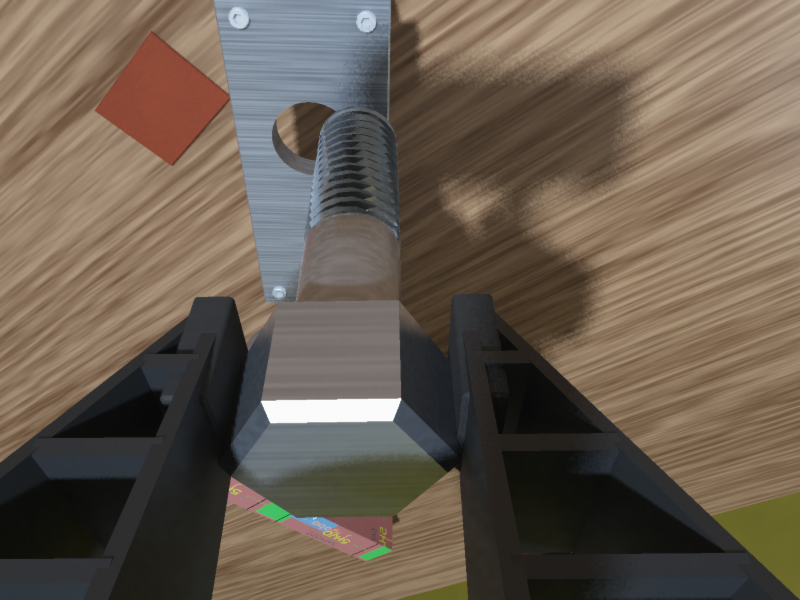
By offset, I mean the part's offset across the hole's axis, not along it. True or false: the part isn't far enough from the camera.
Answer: True
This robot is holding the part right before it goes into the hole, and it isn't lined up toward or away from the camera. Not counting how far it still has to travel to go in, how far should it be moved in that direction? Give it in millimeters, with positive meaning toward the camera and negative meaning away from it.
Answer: -6 mm
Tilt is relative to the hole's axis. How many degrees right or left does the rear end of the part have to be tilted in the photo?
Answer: 1.8° left.
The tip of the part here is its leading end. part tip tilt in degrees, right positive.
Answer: -1.8
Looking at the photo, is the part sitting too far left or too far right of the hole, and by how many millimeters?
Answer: Too far right, 12 mm
